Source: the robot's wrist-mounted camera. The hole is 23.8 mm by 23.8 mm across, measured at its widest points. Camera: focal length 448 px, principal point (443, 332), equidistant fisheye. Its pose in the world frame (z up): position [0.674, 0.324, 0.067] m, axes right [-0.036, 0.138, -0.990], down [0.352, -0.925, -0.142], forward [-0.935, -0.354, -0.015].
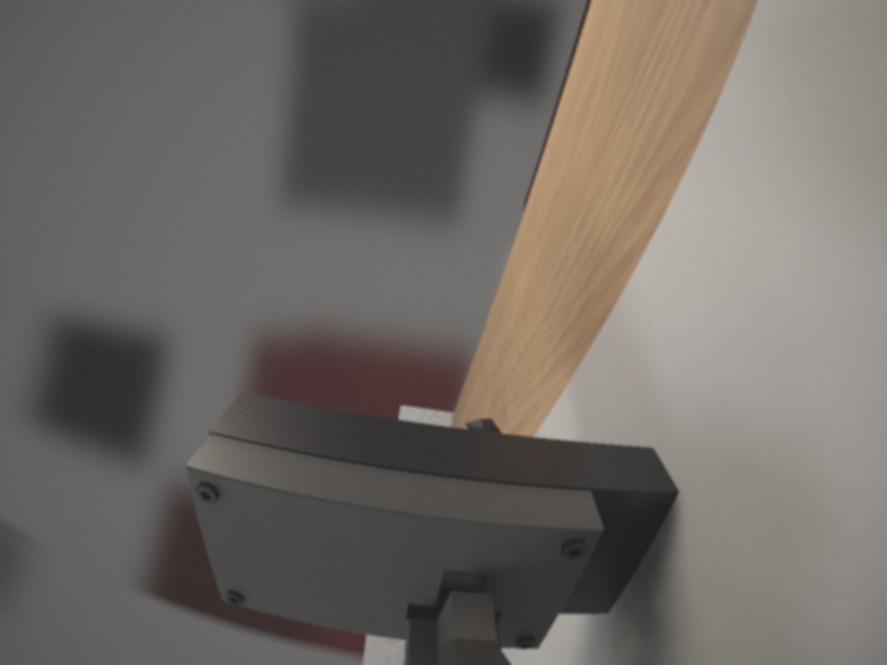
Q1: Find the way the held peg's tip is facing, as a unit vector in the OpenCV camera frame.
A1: [-0.01, -0.46, 0.89]

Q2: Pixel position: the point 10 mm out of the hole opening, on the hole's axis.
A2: (457, 633)

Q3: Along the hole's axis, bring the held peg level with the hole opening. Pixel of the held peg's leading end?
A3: (460, 600)

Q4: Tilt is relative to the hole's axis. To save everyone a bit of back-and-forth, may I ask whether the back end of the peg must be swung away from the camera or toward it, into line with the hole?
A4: Toward

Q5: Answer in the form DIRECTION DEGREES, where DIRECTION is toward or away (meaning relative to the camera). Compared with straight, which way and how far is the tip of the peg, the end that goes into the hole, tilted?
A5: toward 7

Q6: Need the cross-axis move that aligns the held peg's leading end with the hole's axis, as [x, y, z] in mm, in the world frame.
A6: [0.0, -0.1, 0.4]

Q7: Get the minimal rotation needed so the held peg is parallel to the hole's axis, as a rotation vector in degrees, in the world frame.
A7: [0, -4, 6]

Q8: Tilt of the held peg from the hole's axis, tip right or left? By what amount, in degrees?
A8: Left, 3°

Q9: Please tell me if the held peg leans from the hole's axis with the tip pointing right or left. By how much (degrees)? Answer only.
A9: Left, 3°

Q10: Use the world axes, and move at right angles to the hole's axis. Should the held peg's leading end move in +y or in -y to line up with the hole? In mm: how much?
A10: -y, 0.1 mm

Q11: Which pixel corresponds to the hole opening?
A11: (458, 600)

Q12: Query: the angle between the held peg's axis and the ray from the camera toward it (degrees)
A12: 63°

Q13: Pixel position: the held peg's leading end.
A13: (459, 614)
